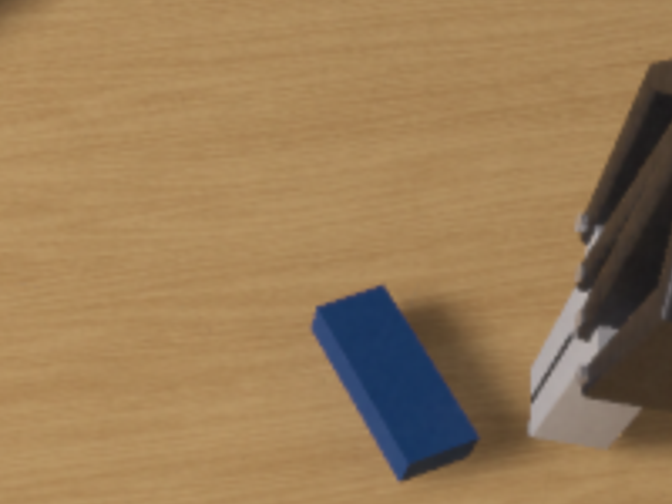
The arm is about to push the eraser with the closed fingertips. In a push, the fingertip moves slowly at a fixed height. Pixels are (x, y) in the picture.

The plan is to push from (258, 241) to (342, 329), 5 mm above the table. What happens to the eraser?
It slides along with almost no turn.
